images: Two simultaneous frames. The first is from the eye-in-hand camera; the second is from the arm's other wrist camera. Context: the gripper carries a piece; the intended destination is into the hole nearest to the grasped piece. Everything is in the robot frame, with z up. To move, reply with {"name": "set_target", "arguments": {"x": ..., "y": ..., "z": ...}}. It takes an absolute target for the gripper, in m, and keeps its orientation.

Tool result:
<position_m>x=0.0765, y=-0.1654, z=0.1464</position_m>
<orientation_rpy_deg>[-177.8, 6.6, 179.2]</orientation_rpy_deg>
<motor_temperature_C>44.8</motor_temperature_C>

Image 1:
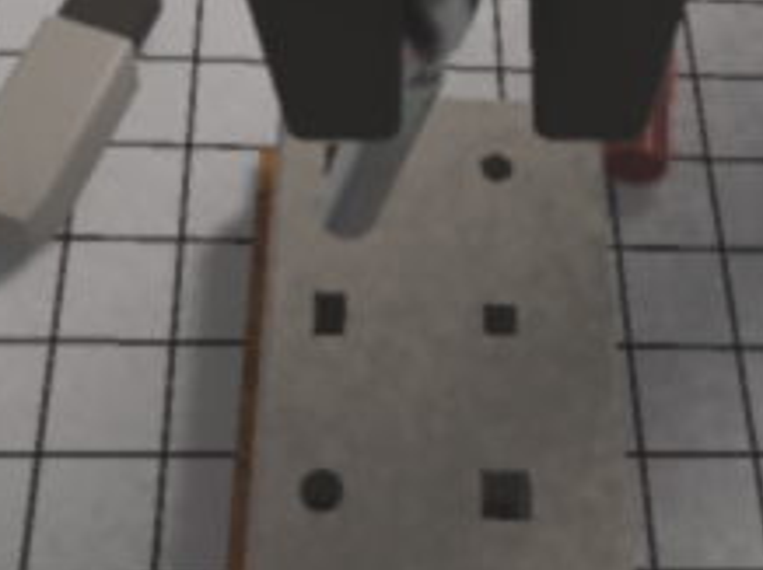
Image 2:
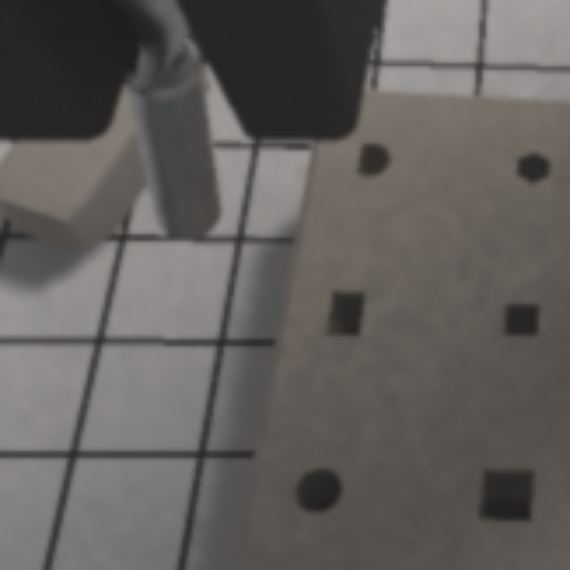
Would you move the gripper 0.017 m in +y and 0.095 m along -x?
{"name": "set_target", "arguments": {"x": -0.0185, "y": -0.1484, "z": 0.1464}}
